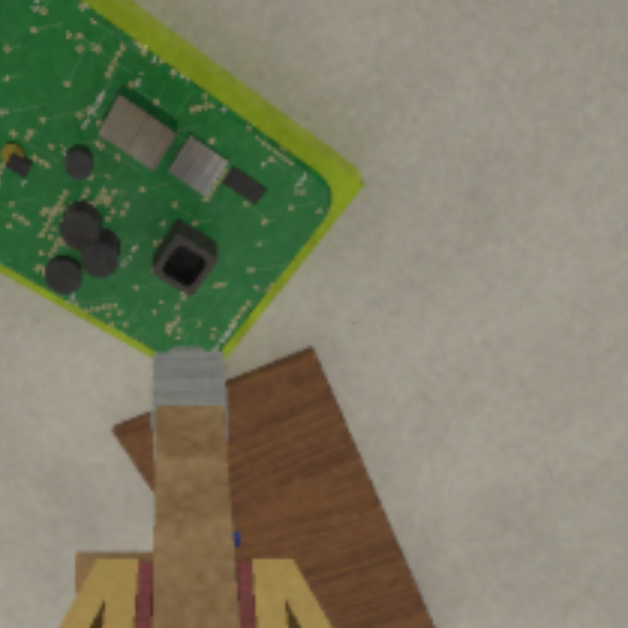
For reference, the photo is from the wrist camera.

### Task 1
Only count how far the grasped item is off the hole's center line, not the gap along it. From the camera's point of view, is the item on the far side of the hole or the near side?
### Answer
The far side
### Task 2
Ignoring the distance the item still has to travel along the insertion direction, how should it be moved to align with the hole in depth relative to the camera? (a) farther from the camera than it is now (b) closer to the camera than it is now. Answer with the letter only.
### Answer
b
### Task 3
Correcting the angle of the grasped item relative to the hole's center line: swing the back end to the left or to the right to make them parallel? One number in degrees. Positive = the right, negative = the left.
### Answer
-1.0
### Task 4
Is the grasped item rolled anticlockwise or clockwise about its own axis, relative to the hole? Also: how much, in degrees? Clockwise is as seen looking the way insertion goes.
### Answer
33.7° anticlockwise
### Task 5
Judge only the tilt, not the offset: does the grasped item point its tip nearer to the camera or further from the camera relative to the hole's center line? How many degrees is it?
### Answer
0.7° nearer
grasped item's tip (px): (187, 361)
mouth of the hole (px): (184, 266)
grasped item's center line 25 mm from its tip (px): (190, 459)
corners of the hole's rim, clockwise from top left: (179, 242), (209, 261), (189, 289), (159, 271)
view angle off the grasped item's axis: 33.1°
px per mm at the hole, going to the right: 5.4
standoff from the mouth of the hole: 27.7 mm
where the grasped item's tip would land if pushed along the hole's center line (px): (187, 280)
